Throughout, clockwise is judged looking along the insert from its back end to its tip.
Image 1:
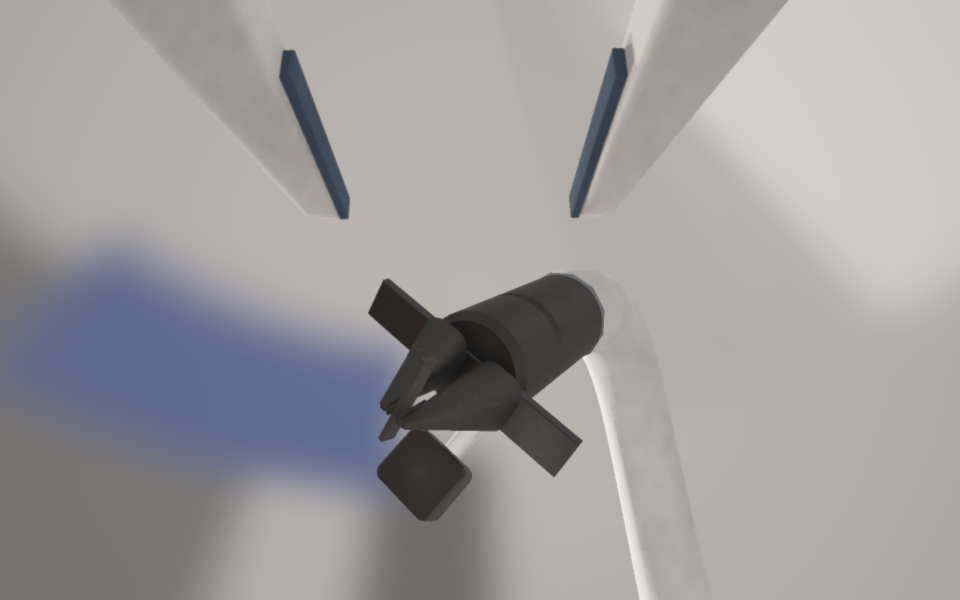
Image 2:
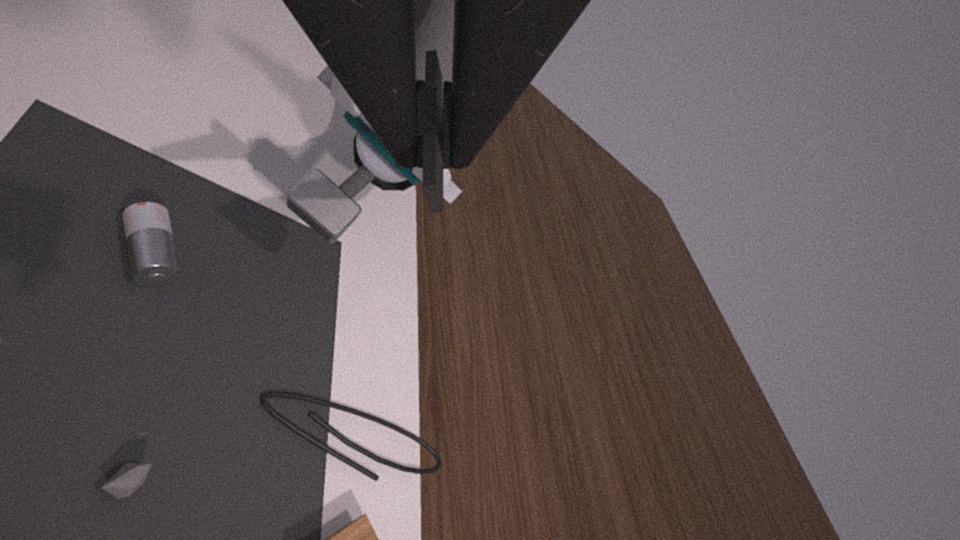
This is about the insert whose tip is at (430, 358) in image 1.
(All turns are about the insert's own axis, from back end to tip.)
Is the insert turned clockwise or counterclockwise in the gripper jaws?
Counterclockwise
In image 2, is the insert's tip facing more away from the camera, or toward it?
Away
